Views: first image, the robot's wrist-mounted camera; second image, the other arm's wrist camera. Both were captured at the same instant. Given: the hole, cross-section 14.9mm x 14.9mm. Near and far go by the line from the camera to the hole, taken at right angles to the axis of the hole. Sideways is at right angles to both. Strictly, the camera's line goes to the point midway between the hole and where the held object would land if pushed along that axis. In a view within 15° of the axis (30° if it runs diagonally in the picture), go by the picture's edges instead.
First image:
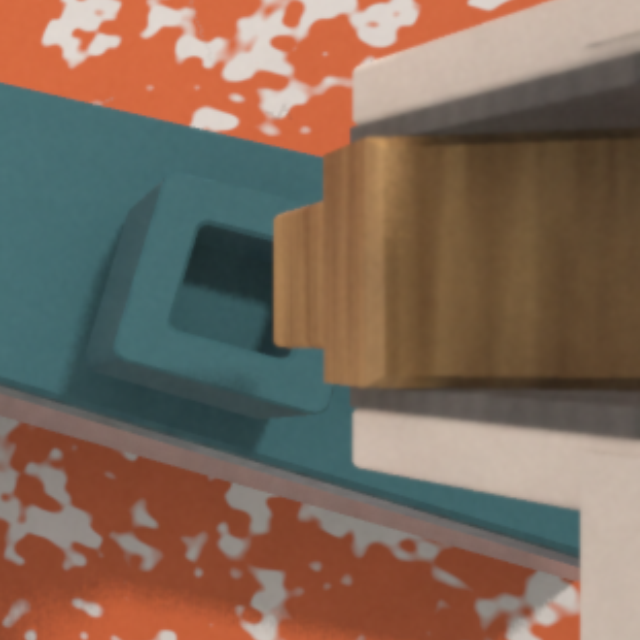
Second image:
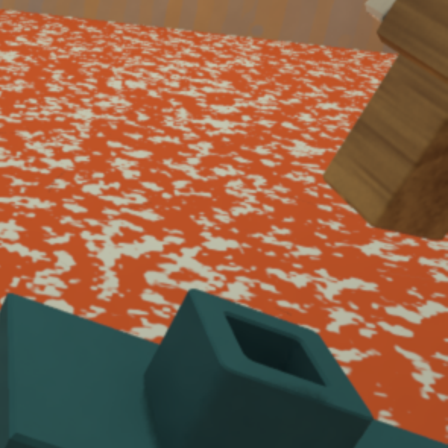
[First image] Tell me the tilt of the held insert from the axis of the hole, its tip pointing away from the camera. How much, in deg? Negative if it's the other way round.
4

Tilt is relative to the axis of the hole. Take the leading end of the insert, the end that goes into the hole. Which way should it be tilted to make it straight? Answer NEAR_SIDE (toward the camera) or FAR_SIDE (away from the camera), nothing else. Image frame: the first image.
NEAR_SIDE

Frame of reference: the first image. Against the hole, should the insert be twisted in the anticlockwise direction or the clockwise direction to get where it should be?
clockwise

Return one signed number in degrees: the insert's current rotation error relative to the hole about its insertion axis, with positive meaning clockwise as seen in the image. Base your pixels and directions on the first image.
-17

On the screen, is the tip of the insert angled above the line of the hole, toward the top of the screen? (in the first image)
Yes

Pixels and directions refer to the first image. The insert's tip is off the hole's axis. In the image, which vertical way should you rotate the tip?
Down
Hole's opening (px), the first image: [245, 290]
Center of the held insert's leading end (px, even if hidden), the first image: [346, 280]
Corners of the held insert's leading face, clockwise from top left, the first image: [278, 221], [416, 218], [416, 341], [279, 340]
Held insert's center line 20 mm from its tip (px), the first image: [435, 269]
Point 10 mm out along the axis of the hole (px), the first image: [272, 278]
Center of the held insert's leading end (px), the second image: [378, 210]
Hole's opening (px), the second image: [275, 347]
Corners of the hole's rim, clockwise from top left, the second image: [225, 311], [300, 338], [330, 387], [248, 358]
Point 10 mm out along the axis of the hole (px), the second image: [303, 299]
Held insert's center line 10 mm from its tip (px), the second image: [415, 156]
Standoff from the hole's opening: 29 mm
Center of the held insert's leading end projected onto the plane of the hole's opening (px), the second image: [288, 359]
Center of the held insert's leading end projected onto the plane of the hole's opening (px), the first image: [250, 313]
